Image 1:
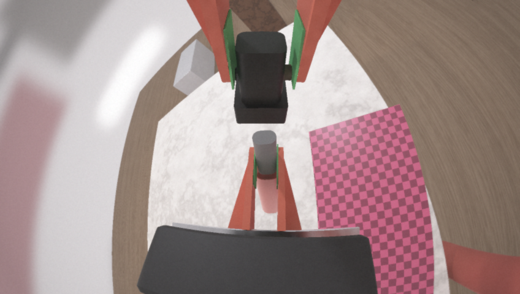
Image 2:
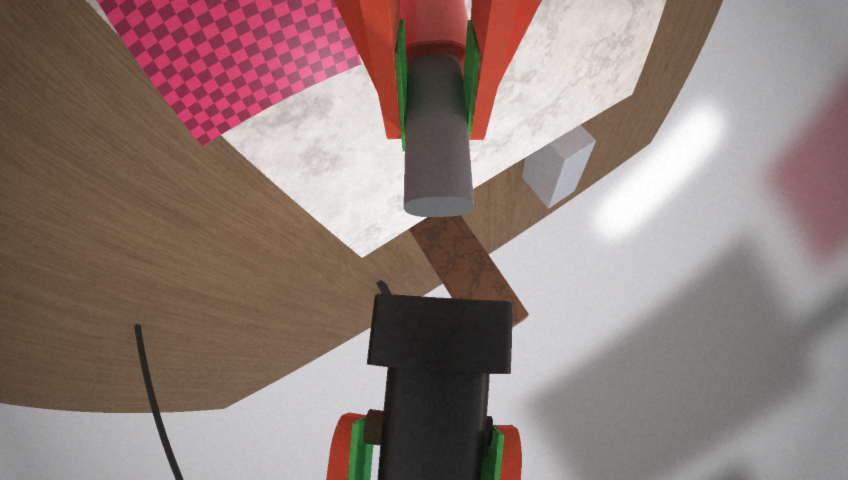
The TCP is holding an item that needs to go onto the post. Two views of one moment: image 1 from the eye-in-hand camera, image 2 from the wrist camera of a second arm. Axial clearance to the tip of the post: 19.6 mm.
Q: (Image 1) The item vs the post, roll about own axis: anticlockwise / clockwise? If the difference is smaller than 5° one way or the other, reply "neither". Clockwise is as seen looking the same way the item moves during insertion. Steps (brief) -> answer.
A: Across its leading end, its midline runs from [237, 108] to [284, 108]
Matched to the post, that would run from [237, 108] to [284, 107]
So it's rolled about 2° clockwise
Answer: neither

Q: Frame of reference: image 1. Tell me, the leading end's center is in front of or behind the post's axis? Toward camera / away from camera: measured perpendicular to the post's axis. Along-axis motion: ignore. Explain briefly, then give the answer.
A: Image 1: leading end at [260, 108], post at [264, 137]
Image 2: leading end at [443, 308], post at [438, 207]
Let g be the gap along the axis, d the offset away from image 1's camera, and s the offset to the right in image 1
s ≈ -0.2 mm
In image 1 it looks 15.0 mm out along the axis: 0.58 g + 0.82 d = 15.0
In image 2 it looks 19.7 mm out along the axis: 0.92 g + 0.4 d + 0.03 s = 19.7
Solving: g = 19.4 mm, d = 4.5 mm
Answer: behind

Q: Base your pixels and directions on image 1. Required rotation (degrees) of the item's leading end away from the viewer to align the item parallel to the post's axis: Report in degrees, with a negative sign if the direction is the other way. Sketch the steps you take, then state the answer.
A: If it were straight, the item would be seen about 44° from end-on
It's seen about 38° from end-on
Its back end leans 44 - 38 = 6° toward the viewer, so its leading end points away from the viewer
Answer: -6

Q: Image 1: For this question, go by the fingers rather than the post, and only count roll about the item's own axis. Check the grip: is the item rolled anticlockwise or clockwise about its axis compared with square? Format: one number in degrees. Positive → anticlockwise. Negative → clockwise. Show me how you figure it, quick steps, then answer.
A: Across its leading end, its midline runs from [237, 108] to [284, 108]
Square in the fingers, that would run from [237, 108] to [284, 108]
So it's rolled about 0°
Answer: 0

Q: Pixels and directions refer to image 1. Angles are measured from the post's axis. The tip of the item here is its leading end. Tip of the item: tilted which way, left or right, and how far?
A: 4° to the left

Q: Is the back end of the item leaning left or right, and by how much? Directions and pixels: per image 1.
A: Right, 4°
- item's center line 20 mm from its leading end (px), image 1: [260, 79]
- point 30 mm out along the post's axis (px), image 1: [260, 99]
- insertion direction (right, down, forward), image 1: [0.09, 0.53, 0.84]
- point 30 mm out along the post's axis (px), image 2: [440, 362]
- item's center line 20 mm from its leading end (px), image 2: [435, 410]
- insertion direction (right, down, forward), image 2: [0.00, -0.95, 0.30]
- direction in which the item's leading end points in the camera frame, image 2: [0.08, -0.92, 0.38]
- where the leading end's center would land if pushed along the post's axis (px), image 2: [441, 216]
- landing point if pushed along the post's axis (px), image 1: [263, 130]
